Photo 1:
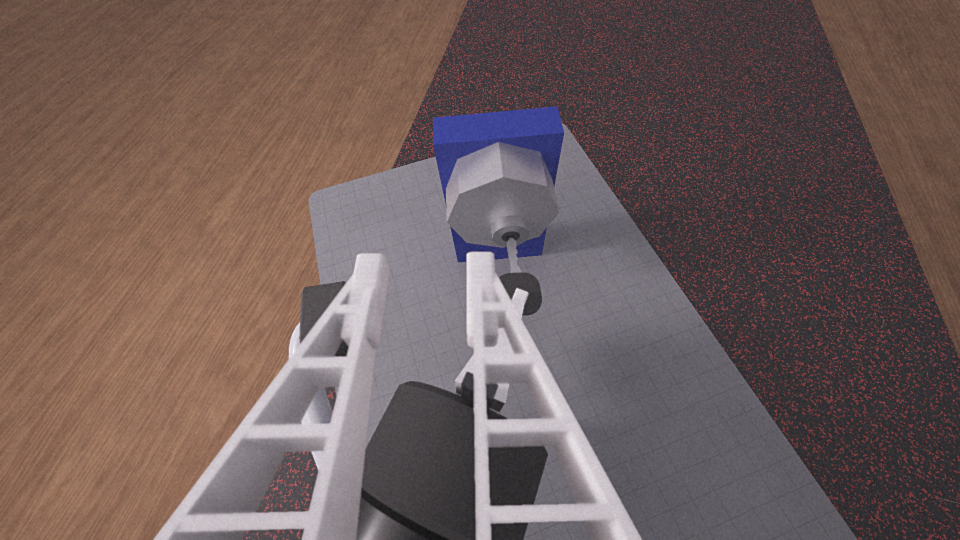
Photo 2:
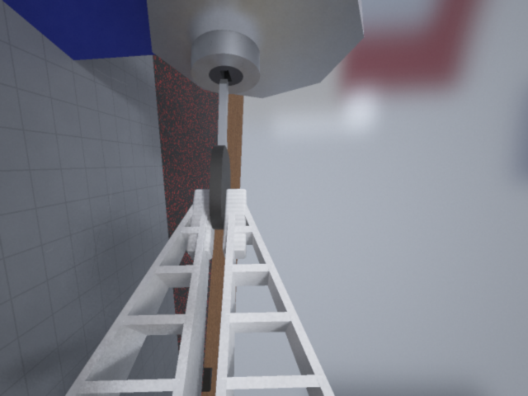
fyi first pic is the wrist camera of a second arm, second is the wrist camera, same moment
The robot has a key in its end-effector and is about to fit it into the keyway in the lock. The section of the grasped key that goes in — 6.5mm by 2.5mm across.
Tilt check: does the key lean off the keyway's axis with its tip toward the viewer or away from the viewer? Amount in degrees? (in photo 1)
1° toward
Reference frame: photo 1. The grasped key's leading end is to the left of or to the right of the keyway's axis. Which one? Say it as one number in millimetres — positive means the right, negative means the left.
0.2
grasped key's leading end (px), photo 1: (511, 239)
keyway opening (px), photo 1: (510, 236)
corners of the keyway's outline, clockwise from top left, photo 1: (505, 235), (516, 234), (515, 237), (505, 238)
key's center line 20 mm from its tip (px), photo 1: (514, 265)
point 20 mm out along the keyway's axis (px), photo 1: (514, 262)
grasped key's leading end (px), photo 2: (224, 80)
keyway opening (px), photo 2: (226, 76)
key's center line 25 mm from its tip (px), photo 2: (222, 147)
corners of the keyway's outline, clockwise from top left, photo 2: (219, 70), (228, 70), (232, 81), (223, 82)
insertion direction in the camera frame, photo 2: [-0.02, -0.99, 0.12]
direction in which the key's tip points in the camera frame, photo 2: [0.01, -0.99, 0.12]
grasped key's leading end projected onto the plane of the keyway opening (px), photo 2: (224, 76)
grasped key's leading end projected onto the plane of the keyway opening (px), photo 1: (511, 237)
